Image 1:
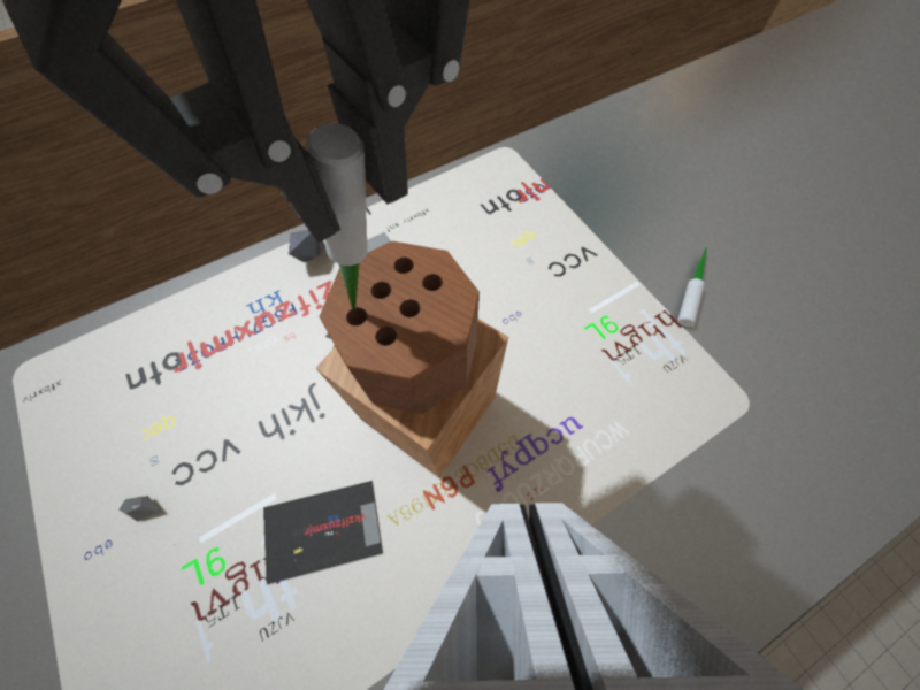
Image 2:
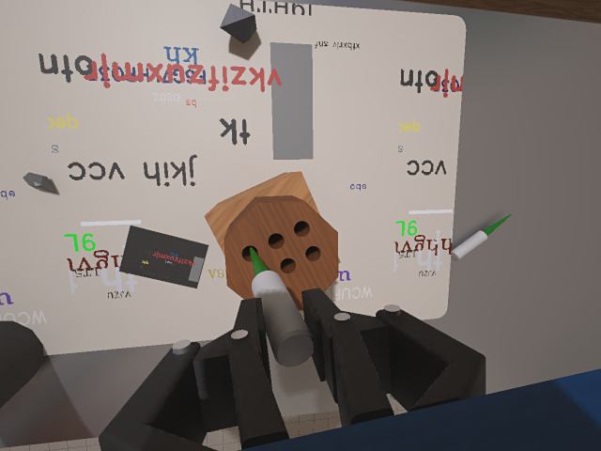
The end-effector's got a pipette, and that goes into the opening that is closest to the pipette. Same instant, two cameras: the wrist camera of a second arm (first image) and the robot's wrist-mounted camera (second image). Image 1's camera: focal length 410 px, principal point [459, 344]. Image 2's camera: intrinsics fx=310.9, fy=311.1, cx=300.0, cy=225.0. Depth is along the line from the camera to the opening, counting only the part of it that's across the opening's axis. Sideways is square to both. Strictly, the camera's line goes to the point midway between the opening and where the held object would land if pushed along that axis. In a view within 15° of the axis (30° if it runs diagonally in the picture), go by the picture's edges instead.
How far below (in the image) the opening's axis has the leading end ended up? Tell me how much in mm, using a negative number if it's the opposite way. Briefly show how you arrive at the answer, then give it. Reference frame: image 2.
Leading end at [251, 248], opening at [250, 253]
Gap along the axis ≈ 2.3 mm
Pushed straight in, it lands at [251, 248]
Its miss has a component of 5.6 px up in the image
Scale that way ≈ 1.61 px/mm
Offset = 5.6 / 1.61 = 3.5 mm
Final answer: -3.5

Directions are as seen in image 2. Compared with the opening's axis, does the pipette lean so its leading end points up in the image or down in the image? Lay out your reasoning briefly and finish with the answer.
Leading end at [251, 248]
50 mm back along its center line: [268, 288]
If it were straight, that would be at [252, 275]
The difference has a component of 14.8 px down in the image
At about 2.14 px/mm, that's 14.8 / 2.14 = 6.9 mm
Its rear end leans asin(6.9 / 50) = 8° that way, so its leading end points up in the image
Final answer: Up

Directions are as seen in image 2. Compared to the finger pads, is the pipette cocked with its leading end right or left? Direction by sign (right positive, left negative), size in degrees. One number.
-7

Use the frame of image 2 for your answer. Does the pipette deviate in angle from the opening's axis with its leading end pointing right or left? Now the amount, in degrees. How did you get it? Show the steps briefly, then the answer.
Leading end at [251, 248]
50 mm back along its center line: [268, 288]
If it were straight, that would be at [252, 275]
The difference has a component of 16.1 px right
At about 2.26 px/mm, that's 16.1 / 2.26 = 7.1 mm
Its rear end leans asin(7.1 / 50) = 8° that way, so its leading end points left
Final answer: Left, 8°

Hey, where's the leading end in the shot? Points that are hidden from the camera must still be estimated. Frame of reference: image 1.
[353, 307]

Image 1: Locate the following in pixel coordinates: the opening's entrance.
[356, 316]

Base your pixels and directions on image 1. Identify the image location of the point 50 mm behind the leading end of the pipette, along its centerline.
[346, 243]

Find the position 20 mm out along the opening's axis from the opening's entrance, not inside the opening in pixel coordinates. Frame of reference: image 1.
[345, 293]

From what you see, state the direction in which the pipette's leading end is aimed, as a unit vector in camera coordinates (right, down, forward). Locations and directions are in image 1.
[-0.18, 0.37, 0.91]

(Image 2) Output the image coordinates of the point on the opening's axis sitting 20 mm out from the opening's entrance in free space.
[250, 262]

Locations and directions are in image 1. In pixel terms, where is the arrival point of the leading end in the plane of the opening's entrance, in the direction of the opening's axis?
[355, 310]

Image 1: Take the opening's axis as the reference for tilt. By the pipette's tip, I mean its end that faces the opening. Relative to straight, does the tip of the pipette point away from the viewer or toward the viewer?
away

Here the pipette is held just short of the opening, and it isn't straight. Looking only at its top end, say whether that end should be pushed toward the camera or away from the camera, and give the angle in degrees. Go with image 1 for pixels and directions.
Away from the camera, 8°
